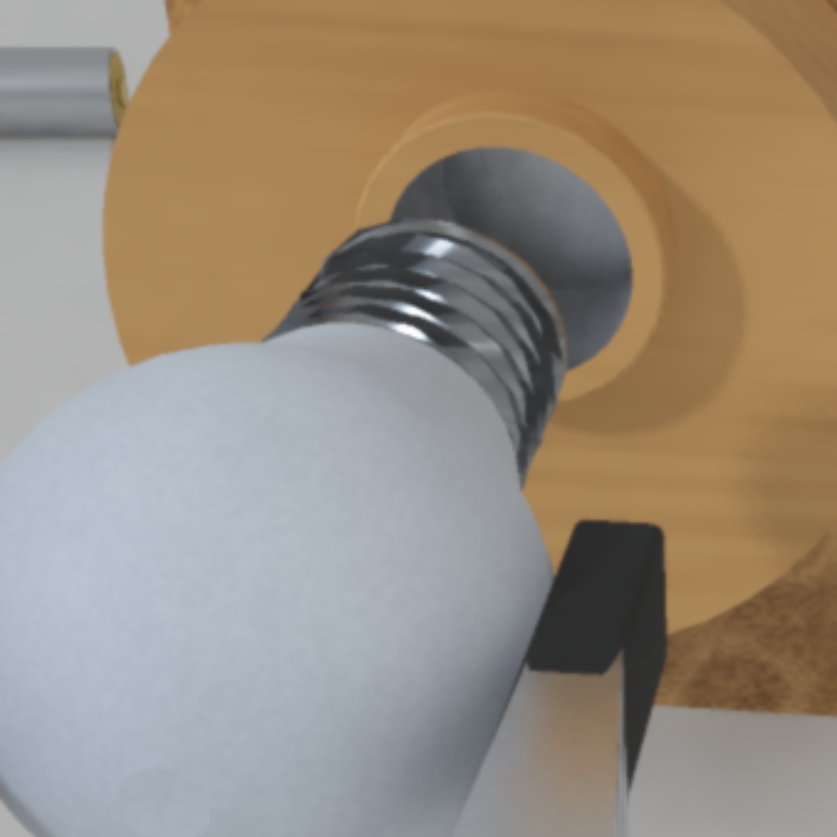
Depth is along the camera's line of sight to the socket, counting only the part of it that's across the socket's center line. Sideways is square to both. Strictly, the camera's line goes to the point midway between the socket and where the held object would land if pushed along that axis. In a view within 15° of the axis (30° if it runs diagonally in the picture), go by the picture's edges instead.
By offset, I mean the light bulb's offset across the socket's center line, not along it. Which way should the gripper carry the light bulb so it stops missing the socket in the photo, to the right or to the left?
It should carry it to the right.

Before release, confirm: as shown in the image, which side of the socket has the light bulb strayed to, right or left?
Left

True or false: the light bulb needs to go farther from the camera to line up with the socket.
True
